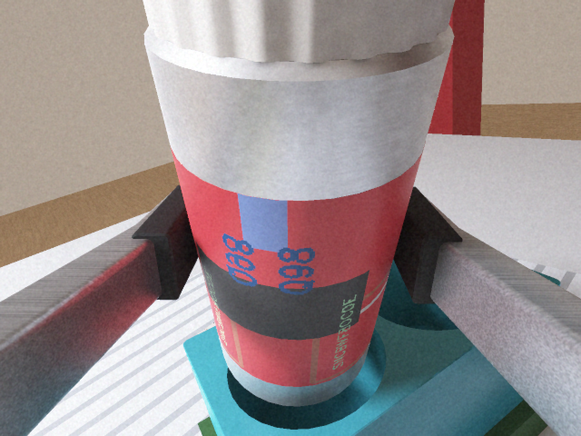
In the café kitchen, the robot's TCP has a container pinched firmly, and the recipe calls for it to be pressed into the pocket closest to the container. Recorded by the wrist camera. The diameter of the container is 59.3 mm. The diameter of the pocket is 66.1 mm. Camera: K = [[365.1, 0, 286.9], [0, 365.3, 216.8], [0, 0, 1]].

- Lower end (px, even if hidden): [294, 332]
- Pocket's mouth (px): [304, 355]
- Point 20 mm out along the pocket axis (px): [296, 317]
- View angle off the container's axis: 31°
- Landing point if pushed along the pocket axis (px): [299, 353]
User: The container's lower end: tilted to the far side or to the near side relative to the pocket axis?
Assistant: Far side
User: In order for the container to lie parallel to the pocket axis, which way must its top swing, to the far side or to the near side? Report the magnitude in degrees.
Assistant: Far side, 19°
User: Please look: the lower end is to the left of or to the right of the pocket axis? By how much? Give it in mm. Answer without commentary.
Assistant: Left, 2.1 mm
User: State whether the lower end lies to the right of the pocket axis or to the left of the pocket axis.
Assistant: Left
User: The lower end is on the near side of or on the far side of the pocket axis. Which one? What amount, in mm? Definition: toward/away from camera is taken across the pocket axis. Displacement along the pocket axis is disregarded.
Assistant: Far side, 2.0 mm
